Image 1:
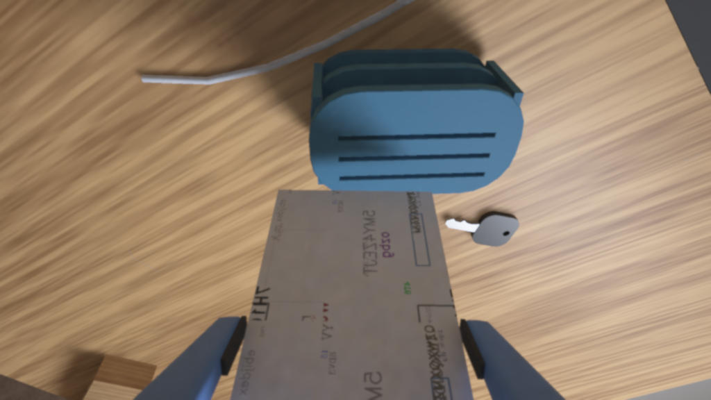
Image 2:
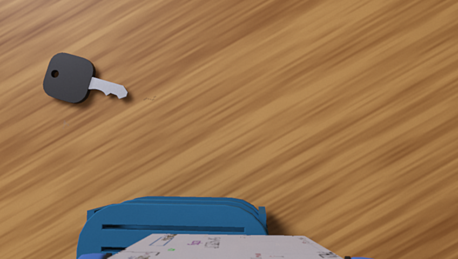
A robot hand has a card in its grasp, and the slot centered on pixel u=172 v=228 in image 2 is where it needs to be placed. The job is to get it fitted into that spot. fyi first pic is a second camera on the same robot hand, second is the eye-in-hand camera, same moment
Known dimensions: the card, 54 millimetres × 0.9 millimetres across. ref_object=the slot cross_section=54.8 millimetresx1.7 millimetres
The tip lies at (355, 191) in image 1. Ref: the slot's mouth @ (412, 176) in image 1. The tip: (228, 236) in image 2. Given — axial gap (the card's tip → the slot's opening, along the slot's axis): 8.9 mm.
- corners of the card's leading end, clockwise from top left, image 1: (282, 189), (427, 191), (427, 193), (282, 191)
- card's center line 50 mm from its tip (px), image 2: (228, 258)
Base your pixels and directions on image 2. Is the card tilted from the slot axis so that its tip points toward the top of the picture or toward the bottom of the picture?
down
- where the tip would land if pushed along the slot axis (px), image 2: (230, 232)
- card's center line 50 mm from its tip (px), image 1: (353, 320)
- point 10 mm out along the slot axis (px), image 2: (166, 232)
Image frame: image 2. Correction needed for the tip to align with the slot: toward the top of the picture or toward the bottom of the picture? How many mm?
up, 1.1 mm
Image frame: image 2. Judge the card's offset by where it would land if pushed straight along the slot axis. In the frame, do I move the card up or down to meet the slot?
up
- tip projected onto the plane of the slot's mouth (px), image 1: (353, 176)
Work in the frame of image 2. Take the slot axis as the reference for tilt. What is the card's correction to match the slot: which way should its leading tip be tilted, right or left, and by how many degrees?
Right, 4 degrees
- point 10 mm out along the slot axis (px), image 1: (417, 193)
